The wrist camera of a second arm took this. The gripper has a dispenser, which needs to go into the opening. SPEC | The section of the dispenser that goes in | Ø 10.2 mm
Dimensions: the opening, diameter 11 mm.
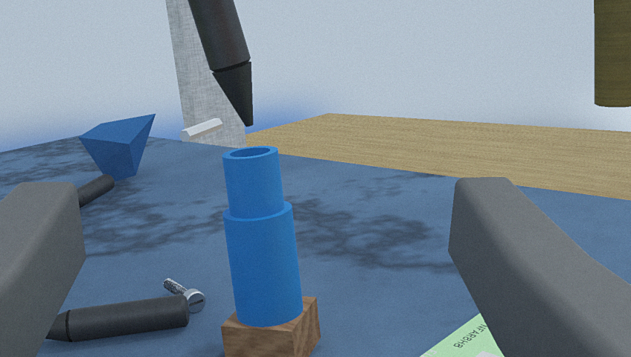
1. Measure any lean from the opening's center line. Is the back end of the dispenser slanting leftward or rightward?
It slants leftward.

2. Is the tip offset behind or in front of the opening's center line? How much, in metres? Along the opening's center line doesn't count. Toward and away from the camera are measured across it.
0.0073 m in front

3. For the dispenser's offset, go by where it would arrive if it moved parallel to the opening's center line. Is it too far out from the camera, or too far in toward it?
Too far in toward the camera, 7.3 mm.

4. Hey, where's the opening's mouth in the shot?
[250, 152]

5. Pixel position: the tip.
[249, 125]

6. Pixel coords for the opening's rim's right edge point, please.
[270, 149]

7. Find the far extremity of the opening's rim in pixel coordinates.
[249, 148]

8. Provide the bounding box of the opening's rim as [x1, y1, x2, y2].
[229, 147, 270, 157]

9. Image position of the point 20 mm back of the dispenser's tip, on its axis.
[225, 48]

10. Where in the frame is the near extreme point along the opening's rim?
[250, 156]

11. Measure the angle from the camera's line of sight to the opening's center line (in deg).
78.3

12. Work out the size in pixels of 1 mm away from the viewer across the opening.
0.8

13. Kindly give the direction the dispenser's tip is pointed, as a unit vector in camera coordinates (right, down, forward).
[0.26, 0.92, 0.29]

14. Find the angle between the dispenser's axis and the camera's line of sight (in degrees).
79.3

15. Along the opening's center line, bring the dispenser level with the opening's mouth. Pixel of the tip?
[253, 157]

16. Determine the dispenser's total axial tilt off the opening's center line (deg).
10.0
